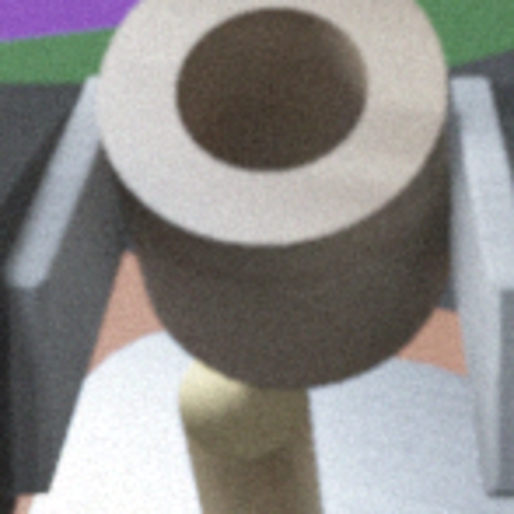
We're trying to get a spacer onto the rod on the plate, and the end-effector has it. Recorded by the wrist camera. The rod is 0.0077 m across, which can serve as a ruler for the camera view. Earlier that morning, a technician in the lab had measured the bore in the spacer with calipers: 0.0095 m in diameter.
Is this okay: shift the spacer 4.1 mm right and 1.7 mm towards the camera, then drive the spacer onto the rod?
No. That move goes the wrong way. Tilt the spacer's top 4 degrees away from the camera, pivoting on its leading end. Shift the spacer 4.1 mm left and 1.7 mm towards the camera. Then slide it straight on.

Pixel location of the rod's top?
(243, 397)

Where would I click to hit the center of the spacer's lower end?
(296, 249)

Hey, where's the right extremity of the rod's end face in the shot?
(309, 387)

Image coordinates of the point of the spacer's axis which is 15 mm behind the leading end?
(274, 105)

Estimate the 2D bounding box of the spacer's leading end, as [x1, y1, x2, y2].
[142, 115, 452, 393]

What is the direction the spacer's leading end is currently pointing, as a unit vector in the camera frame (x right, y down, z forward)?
[0.05, 0.55, 0.83]

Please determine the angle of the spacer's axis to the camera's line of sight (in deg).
28 degrees

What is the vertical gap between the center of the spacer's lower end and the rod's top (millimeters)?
12.1 mm

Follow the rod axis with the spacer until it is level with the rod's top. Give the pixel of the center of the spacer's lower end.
(310, 361)
